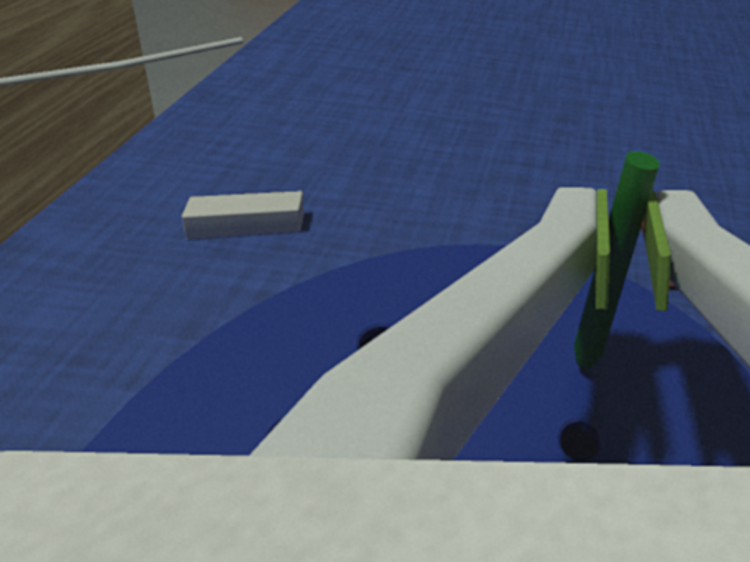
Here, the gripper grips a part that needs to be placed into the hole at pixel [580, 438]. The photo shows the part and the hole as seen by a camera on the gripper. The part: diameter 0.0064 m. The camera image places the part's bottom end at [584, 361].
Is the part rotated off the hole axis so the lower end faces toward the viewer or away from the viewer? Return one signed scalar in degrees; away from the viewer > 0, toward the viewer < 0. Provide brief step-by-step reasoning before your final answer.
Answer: If it were straight, the part would be seen about 39° from end-on
It's seen about 46° from end-on
Its top leans 46 - 39 = 7° away from the viewer, so its lower end points toward the viewer
Answer: -7
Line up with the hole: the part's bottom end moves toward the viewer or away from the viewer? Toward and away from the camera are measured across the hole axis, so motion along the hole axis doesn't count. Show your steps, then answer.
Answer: Lower end at [584, 361], hole at [580, 438]
Gap along the axis ≈ 2.5 mm
Pushed straight in, it lands at [583, 370]
Its miss has a component of 67.6 px away from the viewer
Scale that way ≈ 4.61 px/mm
Offset = 67.6 / 4.61 = 14.7 mm
Answer: toward
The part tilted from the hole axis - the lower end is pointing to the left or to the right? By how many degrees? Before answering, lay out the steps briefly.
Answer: Lower end at [584, 361]
30 mm back along its center line: [618, 243]
If it were straight, that would be at [605, 252]
The difference has a component of 11.9 px to the right
At about 5.3 px/mm, that's 11.9 / 5.3 = 2.2 mm
Its top leans asin(2.2 / 30) = 4° that way, so its lower end points to the left
Answer: 4 degrees left
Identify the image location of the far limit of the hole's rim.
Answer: [583, 420]
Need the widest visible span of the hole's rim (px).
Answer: 41
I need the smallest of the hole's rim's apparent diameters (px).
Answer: 39
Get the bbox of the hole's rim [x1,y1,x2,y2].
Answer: [560, 419, 600, 459]
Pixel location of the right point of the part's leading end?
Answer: [593, 364]
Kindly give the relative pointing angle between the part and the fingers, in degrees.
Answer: 79
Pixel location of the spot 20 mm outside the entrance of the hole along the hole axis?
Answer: [594, 367]
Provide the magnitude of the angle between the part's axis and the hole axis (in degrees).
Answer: 8
